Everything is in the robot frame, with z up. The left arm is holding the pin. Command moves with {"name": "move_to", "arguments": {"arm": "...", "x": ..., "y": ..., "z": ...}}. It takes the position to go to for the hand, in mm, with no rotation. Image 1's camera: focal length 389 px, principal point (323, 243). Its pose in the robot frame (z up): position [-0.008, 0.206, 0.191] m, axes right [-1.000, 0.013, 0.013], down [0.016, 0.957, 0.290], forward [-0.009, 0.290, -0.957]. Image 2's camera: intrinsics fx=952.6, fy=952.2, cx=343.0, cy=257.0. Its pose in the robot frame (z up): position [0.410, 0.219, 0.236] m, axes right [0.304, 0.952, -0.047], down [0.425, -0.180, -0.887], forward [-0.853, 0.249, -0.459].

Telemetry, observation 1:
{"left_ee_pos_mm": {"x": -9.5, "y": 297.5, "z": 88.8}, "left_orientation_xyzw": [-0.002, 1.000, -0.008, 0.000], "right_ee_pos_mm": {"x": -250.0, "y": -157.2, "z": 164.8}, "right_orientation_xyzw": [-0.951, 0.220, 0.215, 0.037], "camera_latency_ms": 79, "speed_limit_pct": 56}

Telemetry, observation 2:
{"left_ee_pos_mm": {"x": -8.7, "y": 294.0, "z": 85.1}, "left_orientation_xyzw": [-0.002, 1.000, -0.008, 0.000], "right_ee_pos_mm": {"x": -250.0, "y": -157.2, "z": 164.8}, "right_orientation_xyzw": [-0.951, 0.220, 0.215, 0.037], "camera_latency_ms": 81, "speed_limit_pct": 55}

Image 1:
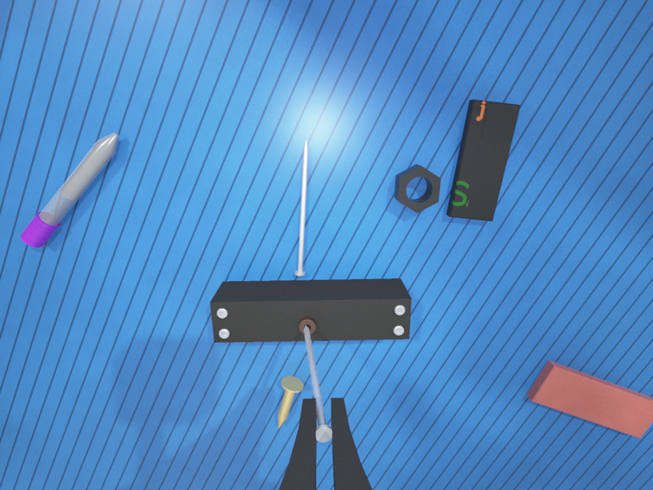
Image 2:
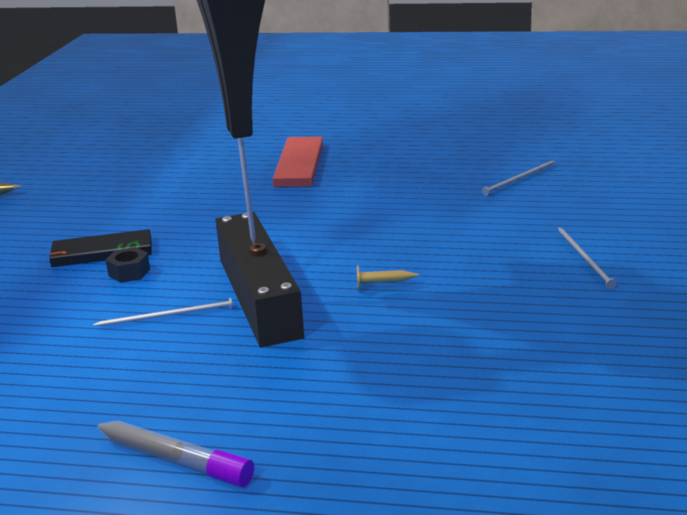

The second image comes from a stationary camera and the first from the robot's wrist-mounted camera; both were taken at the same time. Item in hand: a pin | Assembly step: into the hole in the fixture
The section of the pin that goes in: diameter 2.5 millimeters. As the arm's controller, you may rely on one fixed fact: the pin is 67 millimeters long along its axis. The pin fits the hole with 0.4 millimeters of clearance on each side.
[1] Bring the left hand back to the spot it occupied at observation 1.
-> {"name": "move_to", "arguments": {"arm": "left", "x": -9.5, "y": 297.5, "z": 88.8}}

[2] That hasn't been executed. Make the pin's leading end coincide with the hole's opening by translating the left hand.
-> {"name": "move_to", "arguments": {"arm": "left", "x": -9.3, "y": 295.8, "z": 83.7}}

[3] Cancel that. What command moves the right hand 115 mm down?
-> {"name": "move_to", "arguments": {"arm": "right", "x": -250.0, "y": -157.2, "z": 49.8}}
